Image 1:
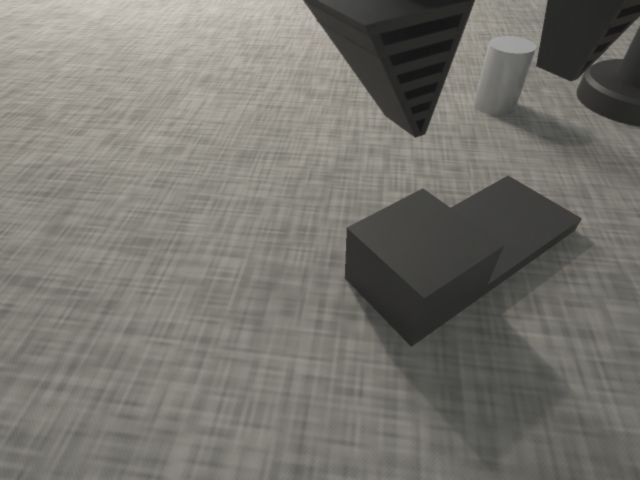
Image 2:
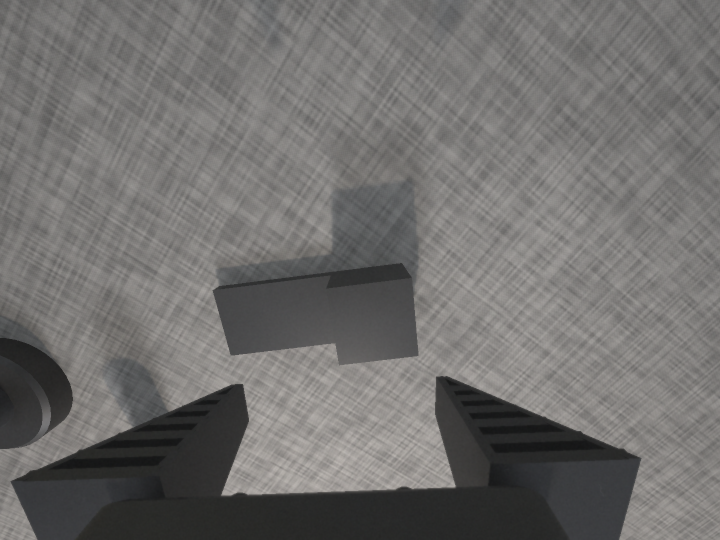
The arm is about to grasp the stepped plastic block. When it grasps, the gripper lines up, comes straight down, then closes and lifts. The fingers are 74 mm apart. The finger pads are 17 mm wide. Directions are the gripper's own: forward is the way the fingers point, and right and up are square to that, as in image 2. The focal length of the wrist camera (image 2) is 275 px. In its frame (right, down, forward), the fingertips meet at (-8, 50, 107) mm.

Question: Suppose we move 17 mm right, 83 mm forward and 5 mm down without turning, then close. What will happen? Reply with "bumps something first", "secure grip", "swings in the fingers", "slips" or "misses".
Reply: secure grip

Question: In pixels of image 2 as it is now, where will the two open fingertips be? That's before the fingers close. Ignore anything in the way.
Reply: (319, 321) and (426, 317)

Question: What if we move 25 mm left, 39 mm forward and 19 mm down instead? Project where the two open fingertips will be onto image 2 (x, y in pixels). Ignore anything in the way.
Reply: (233, 382) and (369, 377)

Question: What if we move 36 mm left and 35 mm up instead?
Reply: (132, 323) and (338, 315)

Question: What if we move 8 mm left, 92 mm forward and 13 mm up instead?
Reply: (283, 293) and (388, 289)

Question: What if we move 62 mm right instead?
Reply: (405, 396) and (595, 389)
